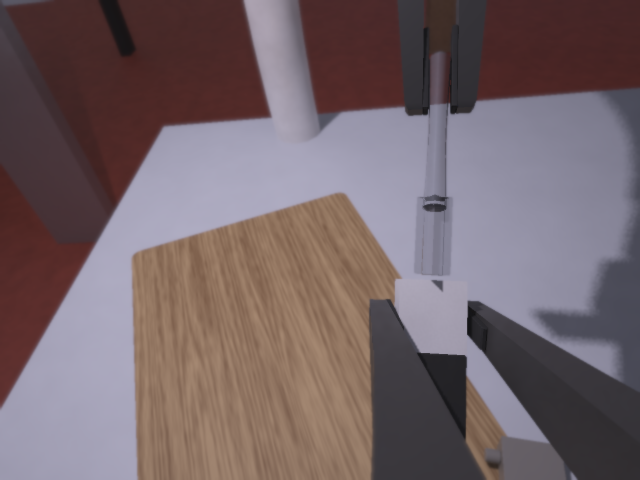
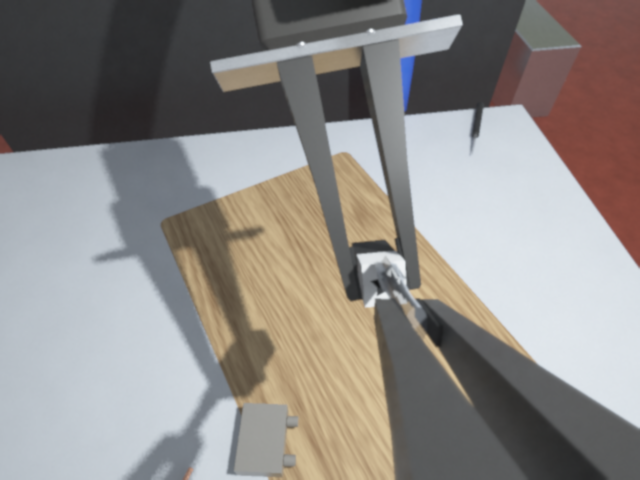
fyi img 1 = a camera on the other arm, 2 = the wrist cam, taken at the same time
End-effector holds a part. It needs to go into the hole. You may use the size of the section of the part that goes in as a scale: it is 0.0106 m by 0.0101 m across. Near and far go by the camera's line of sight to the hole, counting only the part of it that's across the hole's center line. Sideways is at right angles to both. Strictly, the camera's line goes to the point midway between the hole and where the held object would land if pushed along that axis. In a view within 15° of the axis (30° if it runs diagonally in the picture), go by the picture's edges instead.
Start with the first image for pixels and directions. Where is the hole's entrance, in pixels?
(428, 280)

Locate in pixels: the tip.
(431, 274)

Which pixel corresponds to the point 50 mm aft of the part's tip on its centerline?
(437, 116)

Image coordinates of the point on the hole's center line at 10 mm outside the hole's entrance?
(429, 249)

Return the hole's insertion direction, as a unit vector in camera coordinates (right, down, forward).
[-0.04, 1.00, -0.09]

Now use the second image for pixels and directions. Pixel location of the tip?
(384, 266)

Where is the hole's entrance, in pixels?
(384, 284)

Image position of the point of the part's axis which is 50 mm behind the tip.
(404, 306)

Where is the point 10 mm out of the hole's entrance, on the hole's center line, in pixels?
(388, 290)

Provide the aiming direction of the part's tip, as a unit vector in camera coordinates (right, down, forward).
[0.00, -0.22, 0.98]

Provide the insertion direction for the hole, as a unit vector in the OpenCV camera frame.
[-0.02, -0.18, 0.98]

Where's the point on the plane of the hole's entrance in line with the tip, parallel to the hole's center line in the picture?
(383, 265)

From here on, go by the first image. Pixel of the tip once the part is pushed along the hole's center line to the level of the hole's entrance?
(431, 280)

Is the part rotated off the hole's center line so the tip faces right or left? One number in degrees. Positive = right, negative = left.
-1

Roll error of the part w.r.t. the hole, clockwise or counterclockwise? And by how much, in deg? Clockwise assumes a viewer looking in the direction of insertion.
clockwise, 8 degrees

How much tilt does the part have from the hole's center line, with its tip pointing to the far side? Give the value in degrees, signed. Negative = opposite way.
-2

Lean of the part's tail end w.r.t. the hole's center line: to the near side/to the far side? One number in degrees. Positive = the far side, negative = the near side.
+2

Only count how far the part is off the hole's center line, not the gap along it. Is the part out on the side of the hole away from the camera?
No

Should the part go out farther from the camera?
Yes

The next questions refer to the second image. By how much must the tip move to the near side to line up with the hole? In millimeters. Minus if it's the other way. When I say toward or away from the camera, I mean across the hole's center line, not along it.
-7.9

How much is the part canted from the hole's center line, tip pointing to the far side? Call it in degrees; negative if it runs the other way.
-1
